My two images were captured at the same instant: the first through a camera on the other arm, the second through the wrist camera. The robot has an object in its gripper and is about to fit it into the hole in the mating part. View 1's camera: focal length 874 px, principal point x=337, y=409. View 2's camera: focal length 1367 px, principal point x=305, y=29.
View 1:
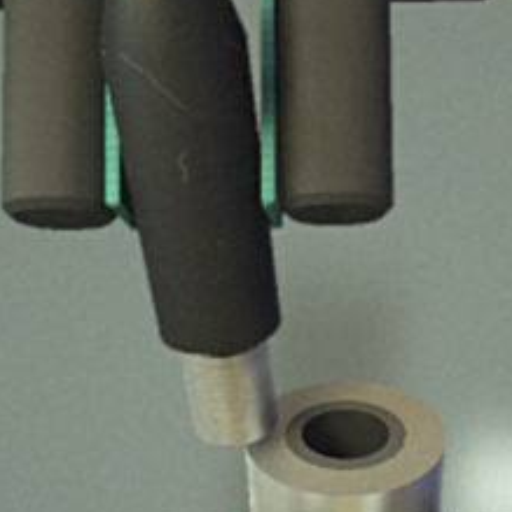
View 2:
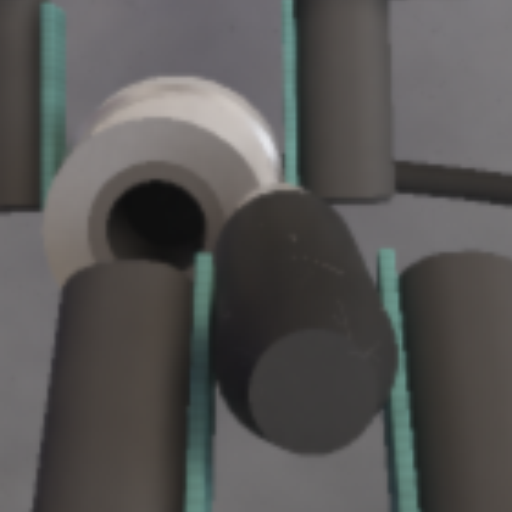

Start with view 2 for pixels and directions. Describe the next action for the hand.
Tilt the object's back end 4° left, pivoting on its leading end. Move the object 12.3 mm left. Then slide it straight in.
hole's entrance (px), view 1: x=345, y=433
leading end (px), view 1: x=238, y=431
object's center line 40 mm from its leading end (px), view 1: x=178, y=70
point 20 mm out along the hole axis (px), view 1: x=344, y=274
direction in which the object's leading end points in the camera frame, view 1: [0.07, 0.83, 0.55]
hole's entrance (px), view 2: x=156, y=229
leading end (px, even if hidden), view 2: x=278, y=226
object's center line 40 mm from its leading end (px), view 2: x=304, y=348
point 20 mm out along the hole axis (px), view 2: x=132, y=281
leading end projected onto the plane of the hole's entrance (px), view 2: x=278, y=226
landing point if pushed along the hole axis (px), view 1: x=238, y=434
